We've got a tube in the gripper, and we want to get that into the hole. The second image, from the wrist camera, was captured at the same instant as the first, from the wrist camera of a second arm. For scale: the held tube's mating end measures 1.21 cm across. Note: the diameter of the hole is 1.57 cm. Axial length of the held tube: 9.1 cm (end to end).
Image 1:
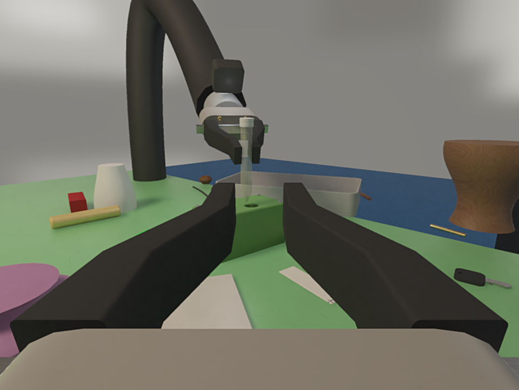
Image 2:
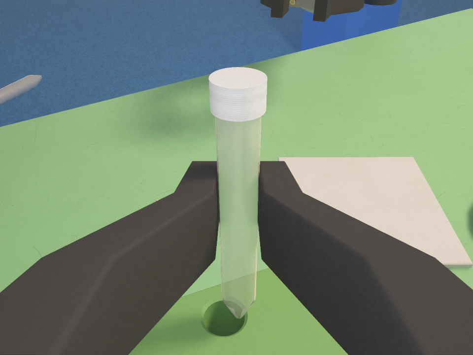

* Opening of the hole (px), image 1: (251, 205)
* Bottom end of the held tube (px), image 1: (246, 201)
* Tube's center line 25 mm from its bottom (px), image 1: (246, 180)
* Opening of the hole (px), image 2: (224, 315)
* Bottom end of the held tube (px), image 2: (238, 315)
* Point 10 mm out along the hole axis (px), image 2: (223, 299)
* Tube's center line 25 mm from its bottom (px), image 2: (238, 267)
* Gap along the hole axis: 0.4 cm
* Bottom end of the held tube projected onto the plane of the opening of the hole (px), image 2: (238, 321)
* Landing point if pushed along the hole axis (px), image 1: (246, 205)
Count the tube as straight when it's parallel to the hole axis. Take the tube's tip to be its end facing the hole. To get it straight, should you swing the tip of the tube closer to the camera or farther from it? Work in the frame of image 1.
closer
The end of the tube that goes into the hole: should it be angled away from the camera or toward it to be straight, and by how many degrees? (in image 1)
Toward the camera, 3°
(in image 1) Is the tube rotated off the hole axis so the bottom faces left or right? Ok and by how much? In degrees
1 degree left
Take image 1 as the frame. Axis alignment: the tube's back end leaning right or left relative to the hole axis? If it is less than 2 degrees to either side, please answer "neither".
neither
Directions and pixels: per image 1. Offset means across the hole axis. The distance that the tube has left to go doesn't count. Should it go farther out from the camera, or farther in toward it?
Farther in toward the camera, 1 mm.
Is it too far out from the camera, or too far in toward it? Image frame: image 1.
Too far out from the camera, 1 mm.
